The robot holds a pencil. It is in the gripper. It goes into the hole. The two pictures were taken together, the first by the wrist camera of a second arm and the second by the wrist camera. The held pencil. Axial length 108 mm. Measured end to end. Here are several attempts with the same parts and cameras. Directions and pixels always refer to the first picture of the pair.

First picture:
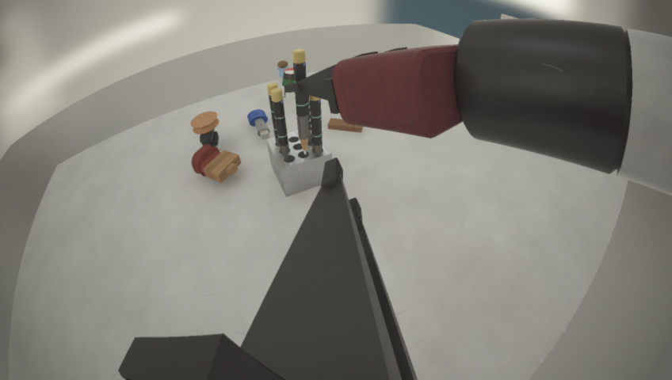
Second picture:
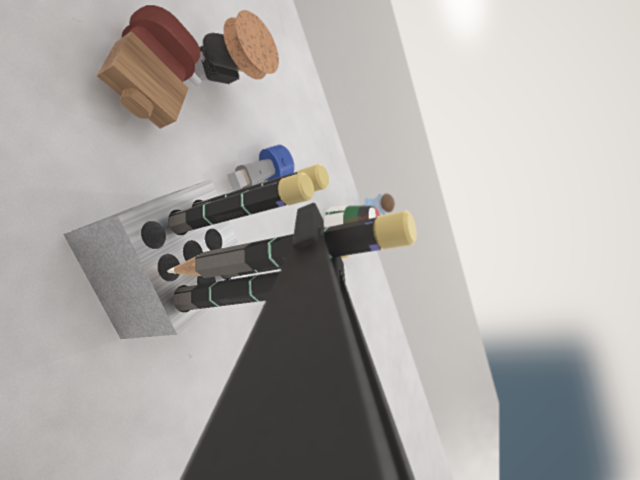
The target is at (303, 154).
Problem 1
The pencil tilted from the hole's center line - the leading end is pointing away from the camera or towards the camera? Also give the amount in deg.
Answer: 1 degree towards
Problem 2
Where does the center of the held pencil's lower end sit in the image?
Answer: (305, 154)
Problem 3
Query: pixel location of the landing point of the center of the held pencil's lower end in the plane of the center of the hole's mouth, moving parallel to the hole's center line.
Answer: (305, 156)
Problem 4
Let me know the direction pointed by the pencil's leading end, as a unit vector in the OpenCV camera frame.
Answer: [-0.03, 0.72, 0.69]

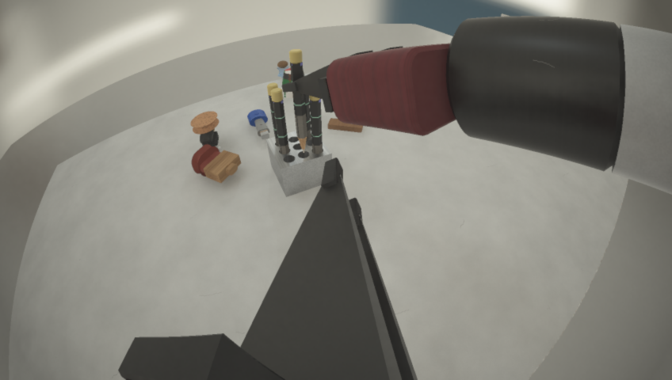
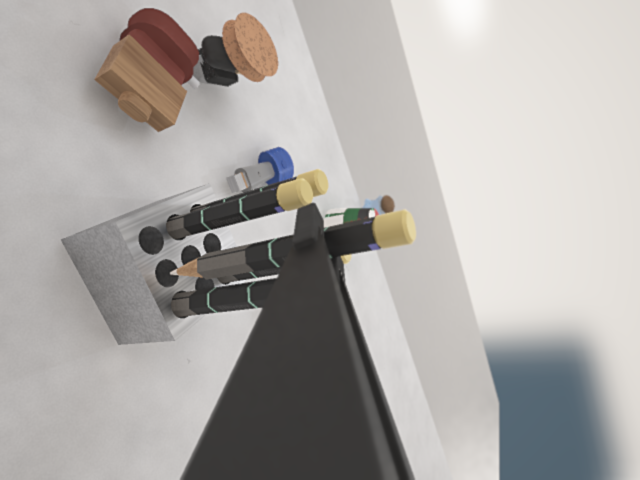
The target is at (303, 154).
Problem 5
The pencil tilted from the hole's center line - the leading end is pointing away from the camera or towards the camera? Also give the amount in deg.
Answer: 0 degrees
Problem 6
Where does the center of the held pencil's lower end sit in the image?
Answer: (303, 152)
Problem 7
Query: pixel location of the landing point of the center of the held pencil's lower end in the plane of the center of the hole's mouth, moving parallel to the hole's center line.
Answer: (303, 154)
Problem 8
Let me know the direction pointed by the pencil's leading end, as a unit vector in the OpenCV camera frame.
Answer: [-0.02, 0.71, 0.71]

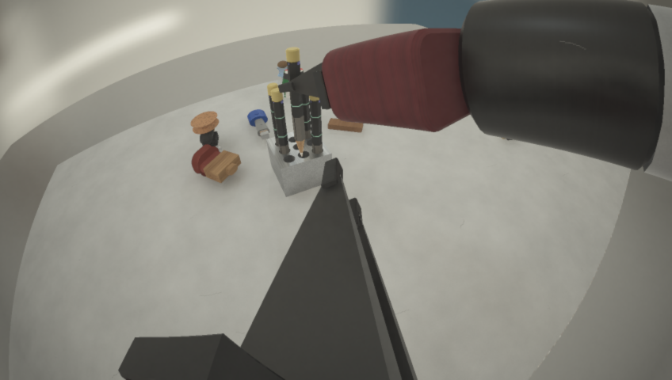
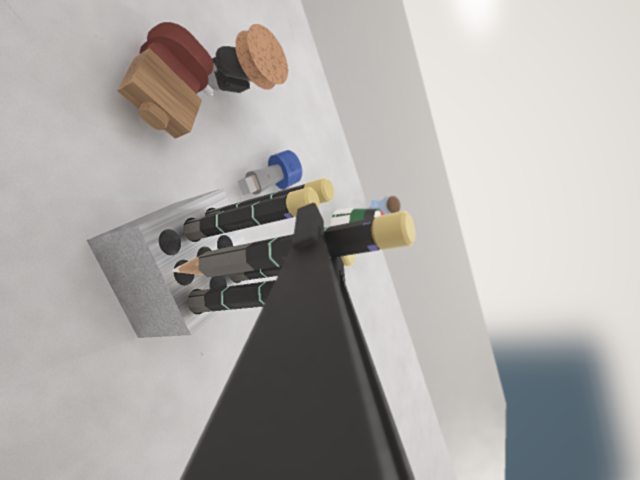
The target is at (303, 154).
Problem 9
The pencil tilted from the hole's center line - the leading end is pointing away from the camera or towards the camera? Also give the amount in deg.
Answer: 0 degrees
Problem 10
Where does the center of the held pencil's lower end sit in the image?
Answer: (301, 156)
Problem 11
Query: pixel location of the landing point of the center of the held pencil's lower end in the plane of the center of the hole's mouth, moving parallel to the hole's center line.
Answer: (302, 161)
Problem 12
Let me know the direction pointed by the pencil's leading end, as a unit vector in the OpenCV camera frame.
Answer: [-0.02, 0.71, 0.71]

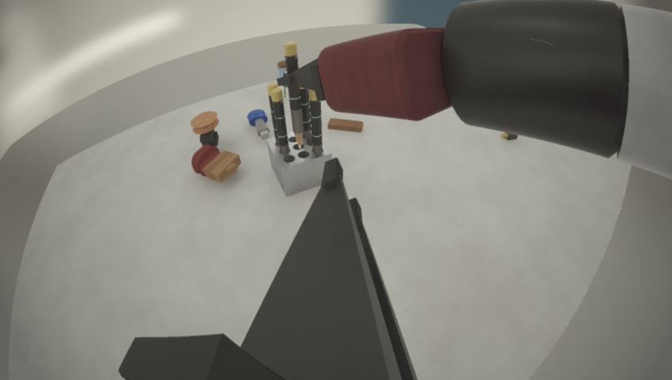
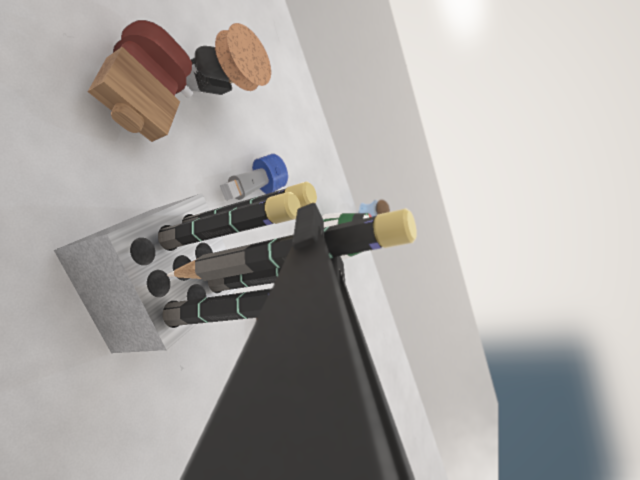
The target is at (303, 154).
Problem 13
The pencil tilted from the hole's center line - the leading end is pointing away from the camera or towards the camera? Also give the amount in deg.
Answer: 1 degree towards
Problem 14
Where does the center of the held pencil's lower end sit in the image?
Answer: (300, 148)
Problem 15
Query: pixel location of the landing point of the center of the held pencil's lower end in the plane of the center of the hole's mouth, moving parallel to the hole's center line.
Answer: (301, 155)
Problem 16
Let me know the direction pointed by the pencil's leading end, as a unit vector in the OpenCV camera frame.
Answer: [0.00, 0.72, 0.69]

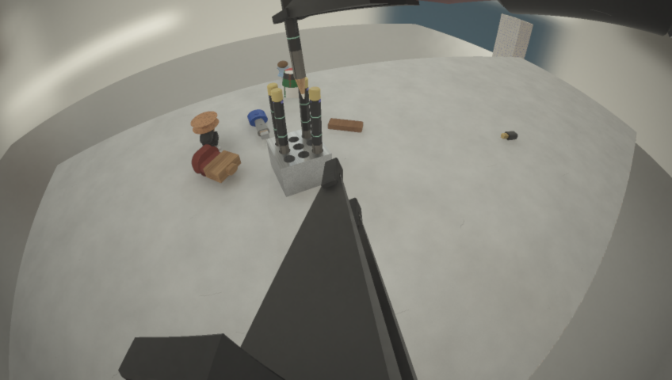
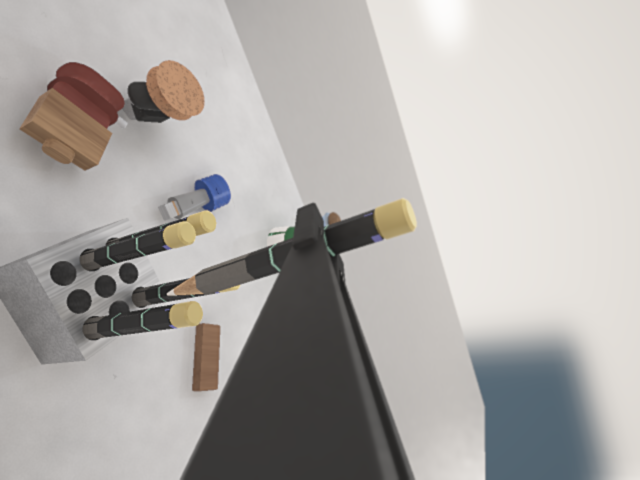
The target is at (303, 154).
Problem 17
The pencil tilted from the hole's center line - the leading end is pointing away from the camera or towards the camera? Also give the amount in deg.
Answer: 2 degrees towards
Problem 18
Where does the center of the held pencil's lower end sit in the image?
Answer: (303, 98)
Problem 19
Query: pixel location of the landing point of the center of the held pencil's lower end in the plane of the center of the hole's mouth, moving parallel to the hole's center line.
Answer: (308, 155)
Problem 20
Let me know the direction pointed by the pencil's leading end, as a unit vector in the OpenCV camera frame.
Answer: [0.08, 0.72, 0.69]

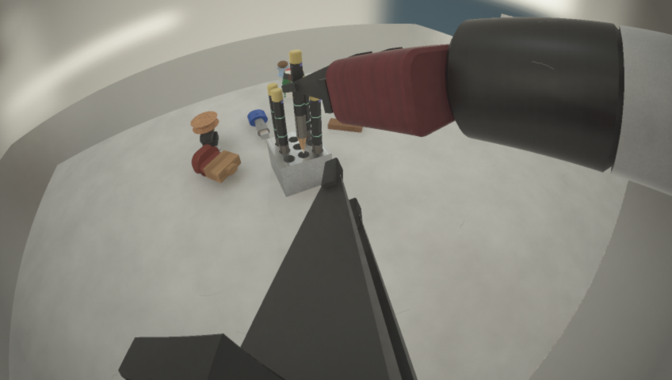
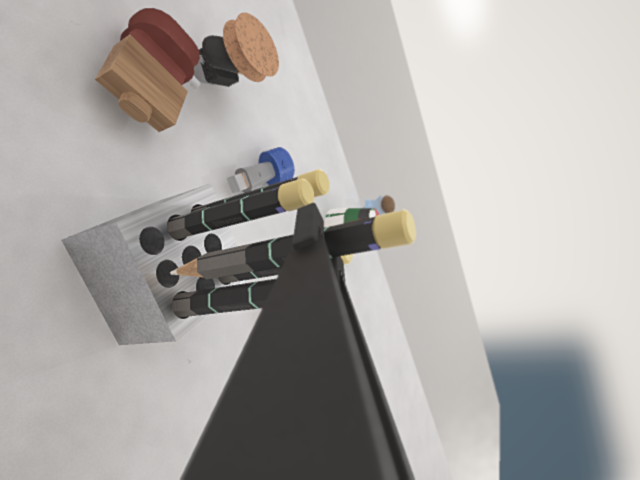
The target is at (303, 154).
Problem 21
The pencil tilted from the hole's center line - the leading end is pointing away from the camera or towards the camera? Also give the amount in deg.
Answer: 0 degrees
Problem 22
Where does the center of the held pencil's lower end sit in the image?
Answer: (303, 153)
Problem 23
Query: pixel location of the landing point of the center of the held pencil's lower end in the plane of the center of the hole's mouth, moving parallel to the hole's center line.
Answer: (303, 154)
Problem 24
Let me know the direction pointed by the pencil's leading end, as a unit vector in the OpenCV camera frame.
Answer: [-0.02, 0.71, 0.71]
